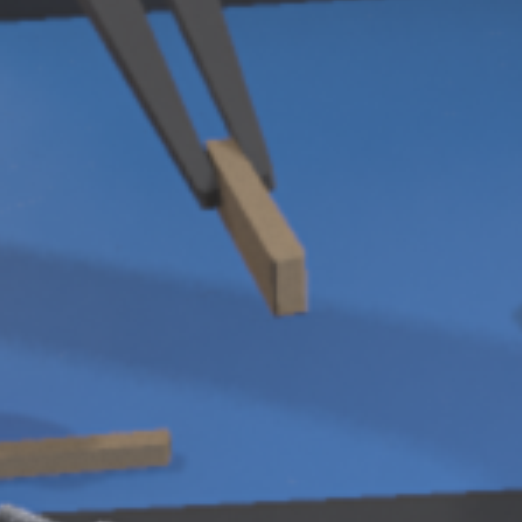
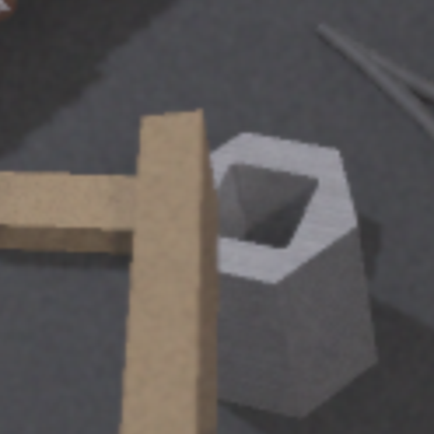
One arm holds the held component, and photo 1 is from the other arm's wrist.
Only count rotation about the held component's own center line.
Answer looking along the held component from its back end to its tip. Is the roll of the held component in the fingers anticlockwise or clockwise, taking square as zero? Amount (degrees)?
10.5 degrees anticlockwise
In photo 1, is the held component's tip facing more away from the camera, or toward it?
toward
